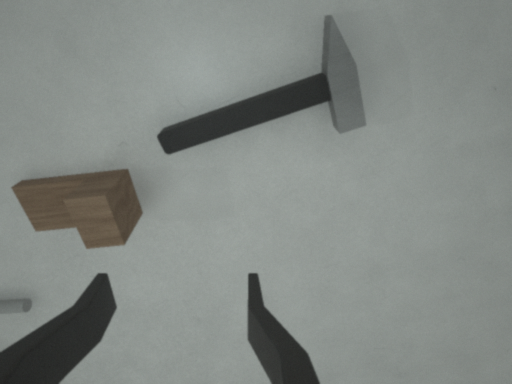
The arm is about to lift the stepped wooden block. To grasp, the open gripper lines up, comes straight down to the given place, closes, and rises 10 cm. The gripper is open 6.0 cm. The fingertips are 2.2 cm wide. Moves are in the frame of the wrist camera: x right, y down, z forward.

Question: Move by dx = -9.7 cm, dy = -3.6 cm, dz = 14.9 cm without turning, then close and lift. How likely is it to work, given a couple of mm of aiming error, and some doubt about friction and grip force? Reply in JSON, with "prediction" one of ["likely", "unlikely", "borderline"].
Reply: {"prediction": "borderline"}

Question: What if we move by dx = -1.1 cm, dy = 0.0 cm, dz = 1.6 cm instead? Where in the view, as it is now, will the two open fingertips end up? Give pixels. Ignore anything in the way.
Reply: (104, 281) and (226, 281)

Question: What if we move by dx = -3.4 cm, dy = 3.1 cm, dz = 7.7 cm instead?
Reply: (115, 299) and (202, 299)
